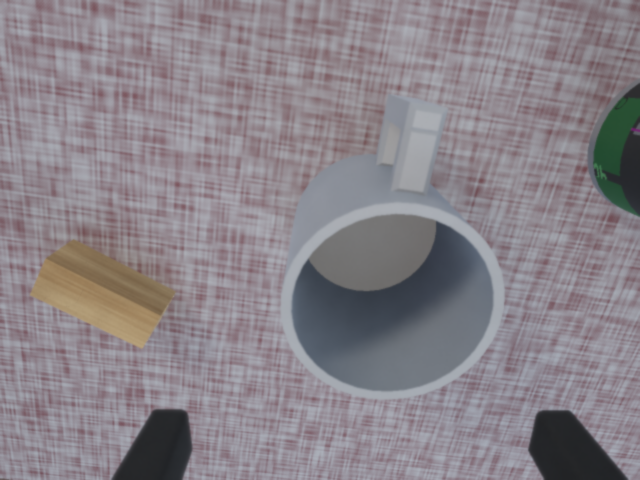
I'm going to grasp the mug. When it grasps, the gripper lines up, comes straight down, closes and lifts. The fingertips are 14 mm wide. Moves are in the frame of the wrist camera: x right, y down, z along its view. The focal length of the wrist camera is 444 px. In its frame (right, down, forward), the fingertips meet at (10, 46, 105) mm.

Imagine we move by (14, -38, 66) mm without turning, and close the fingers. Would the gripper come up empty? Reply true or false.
false

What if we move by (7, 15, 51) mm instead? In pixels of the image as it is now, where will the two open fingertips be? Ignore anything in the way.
(251, 412) and (481, 412)

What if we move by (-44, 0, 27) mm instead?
(68, 392) and (339, 393)
